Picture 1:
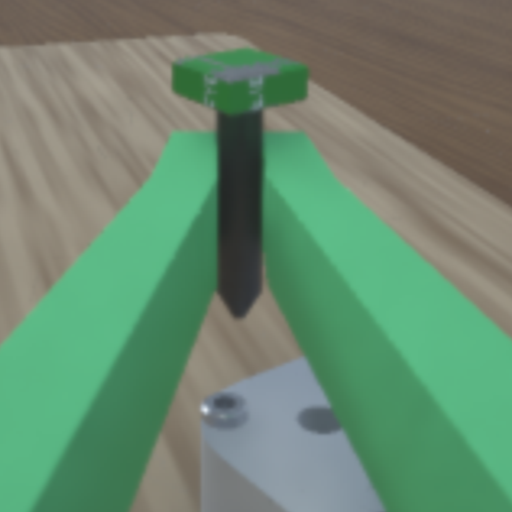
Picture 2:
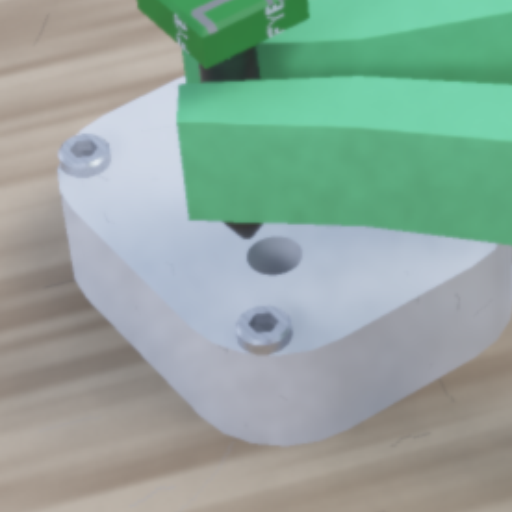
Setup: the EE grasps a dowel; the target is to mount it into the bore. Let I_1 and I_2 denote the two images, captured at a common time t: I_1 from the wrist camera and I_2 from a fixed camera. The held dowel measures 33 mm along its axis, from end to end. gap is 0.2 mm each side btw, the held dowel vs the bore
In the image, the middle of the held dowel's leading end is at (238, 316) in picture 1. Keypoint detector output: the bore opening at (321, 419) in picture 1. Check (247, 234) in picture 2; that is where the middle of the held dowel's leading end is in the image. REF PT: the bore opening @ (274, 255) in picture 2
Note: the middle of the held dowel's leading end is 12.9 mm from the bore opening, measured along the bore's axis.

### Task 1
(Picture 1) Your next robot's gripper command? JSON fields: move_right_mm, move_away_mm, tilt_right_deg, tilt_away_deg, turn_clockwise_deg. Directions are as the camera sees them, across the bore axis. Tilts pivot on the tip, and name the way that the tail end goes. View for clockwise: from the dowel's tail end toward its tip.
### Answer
{"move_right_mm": 10.5, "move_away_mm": -1.0, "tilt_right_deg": 0, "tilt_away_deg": 0, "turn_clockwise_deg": 0}
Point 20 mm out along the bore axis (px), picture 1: (323, 268)
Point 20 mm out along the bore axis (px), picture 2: (260, 115)
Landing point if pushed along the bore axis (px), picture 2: (256, 323)
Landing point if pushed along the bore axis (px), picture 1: (238, 412)
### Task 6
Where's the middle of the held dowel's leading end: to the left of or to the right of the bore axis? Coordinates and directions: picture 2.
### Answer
Left
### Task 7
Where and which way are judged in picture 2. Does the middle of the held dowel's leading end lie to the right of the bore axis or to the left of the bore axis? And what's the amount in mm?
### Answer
Left, 2.6 mm
